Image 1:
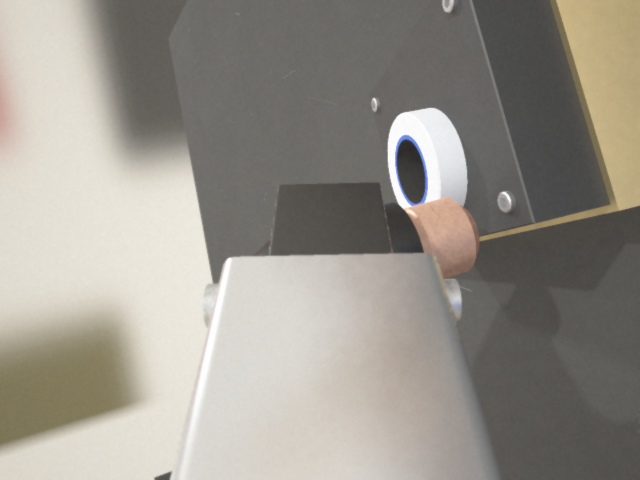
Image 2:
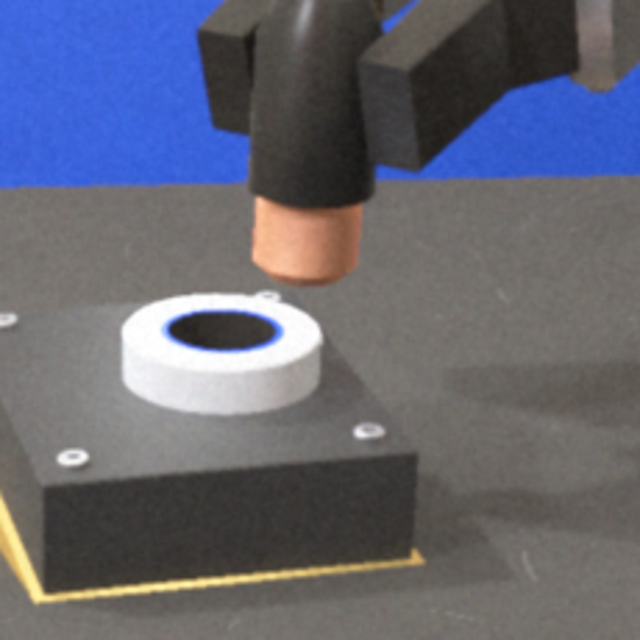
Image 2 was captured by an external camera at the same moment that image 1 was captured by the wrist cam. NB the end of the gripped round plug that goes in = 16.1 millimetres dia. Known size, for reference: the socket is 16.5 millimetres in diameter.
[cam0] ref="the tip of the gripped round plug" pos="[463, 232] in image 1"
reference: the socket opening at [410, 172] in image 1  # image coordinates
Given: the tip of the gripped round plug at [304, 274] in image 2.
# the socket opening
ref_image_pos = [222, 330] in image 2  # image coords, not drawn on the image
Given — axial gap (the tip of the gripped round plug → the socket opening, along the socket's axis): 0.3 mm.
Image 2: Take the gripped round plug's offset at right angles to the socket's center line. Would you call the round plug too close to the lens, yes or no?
No

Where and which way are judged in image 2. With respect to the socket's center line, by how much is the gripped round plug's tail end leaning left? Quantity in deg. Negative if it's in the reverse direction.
-2

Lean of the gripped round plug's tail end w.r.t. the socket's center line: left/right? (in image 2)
Right
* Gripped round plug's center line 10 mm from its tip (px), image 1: [420, 244]
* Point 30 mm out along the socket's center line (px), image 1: [295, 196]
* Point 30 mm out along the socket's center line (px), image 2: [227, 135]
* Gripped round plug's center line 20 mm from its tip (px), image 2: [313, 150]
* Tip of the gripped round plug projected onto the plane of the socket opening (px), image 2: [304, 276]
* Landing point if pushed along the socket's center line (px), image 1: [465, 231]

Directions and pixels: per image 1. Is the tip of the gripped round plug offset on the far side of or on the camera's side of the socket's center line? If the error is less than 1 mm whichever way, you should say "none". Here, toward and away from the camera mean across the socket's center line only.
Camera's side

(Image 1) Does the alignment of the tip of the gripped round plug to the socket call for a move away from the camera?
Yes
